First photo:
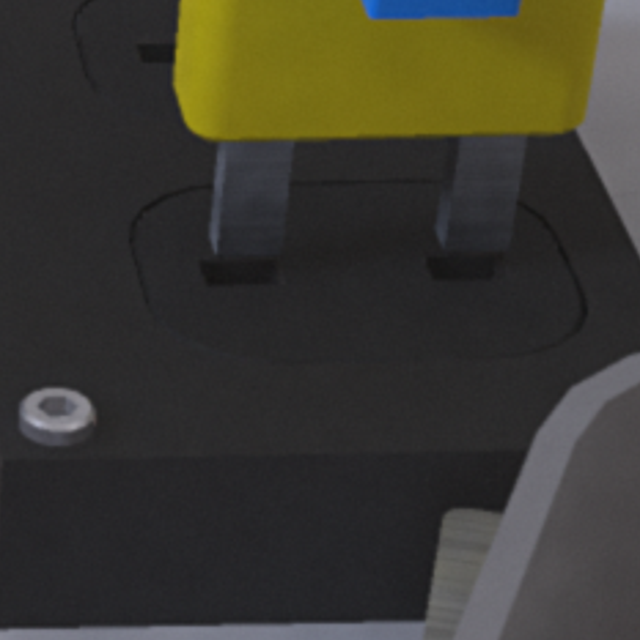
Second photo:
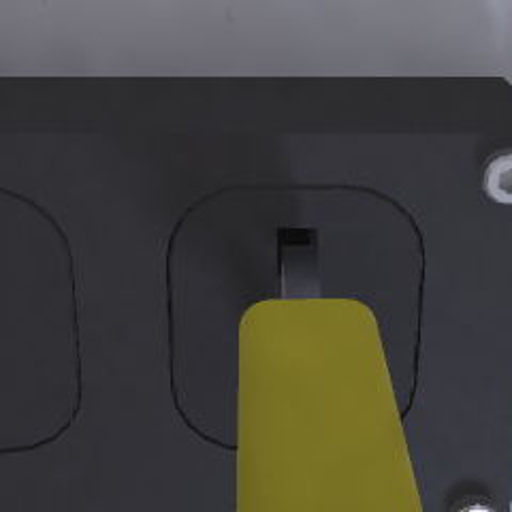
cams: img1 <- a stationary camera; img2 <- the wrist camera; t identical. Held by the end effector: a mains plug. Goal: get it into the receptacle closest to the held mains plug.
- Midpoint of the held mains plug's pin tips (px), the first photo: (358, 246)
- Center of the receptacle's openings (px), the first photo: (353, 267)
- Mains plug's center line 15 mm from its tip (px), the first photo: (375, 112)
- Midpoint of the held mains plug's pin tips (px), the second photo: (295, 337)
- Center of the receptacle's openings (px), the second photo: (294, 325)
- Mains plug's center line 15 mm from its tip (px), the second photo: (304, 434)
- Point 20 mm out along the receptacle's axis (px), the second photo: (304, 455)
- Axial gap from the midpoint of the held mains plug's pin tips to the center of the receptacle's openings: 2.4 mm
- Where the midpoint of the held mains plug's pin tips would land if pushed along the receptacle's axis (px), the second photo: (294, 324)
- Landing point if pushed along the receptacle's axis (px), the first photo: (355, 267)
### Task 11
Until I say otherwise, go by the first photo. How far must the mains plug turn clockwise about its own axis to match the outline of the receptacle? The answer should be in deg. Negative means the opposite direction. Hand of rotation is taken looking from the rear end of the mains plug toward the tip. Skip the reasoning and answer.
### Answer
0
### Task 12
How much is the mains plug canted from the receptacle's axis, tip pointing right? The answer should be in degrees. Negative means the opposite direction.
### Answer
0
